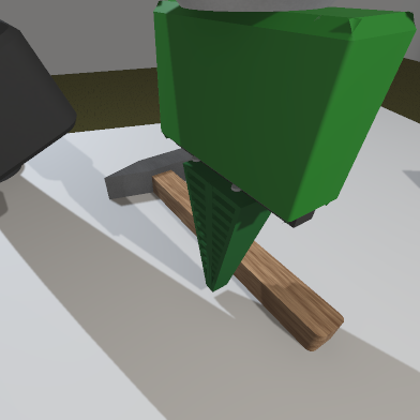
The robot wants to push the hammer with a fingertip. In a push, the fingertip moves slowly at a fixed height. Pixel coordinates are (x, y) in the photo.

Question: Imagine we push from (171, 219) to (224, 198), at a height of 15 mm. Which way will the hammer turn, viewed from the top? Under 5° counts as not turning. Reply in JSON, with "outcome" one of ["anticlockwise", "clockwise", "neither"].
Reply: {"outcome": "anticlockwise"}
